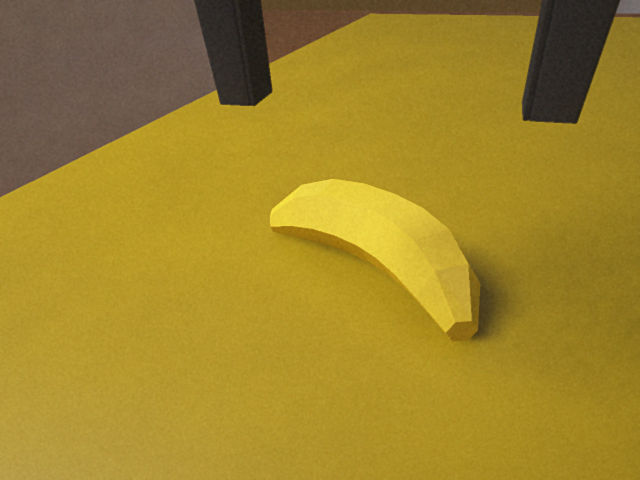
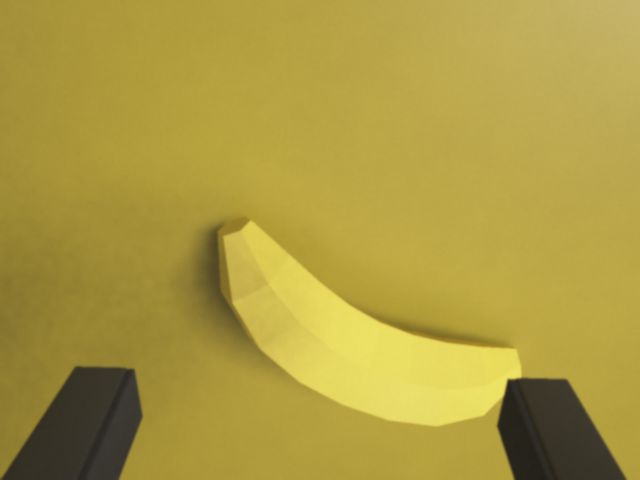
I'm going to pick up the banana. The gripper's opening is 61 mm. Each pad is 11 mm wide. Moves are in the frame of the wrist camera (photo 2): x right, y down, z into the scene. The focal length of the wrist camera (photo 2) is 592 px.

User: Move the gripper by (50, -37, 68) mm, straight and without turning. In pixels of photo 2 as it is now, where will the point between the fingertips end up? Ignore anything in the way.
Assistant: (497, 202)

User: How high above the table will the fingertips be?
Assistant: 5 mm

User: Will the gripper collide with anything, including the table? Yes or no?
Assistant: No

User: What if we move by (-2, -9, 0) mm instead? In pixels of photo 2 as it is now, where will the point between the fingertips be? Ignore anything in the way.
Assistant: (306, 346)
